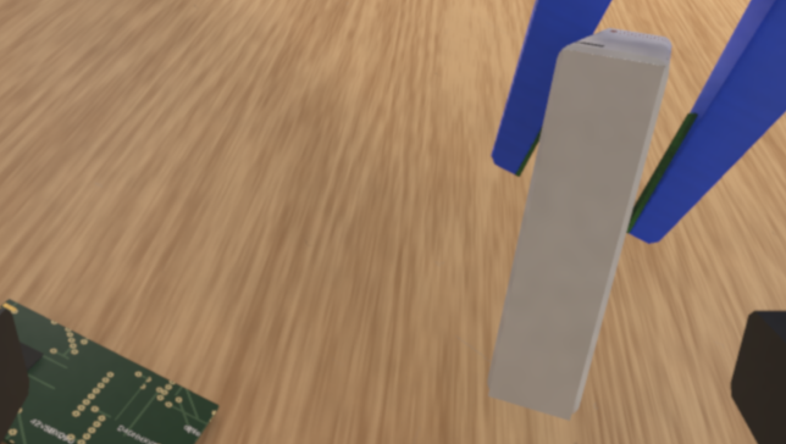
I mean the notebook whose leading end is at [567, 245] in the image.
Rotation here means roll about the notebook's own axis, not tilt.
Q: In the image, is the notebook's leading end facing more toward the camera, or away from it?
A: toward
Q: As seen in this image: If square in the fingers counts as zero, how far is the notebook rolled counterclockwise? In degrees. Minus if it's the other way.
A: 18
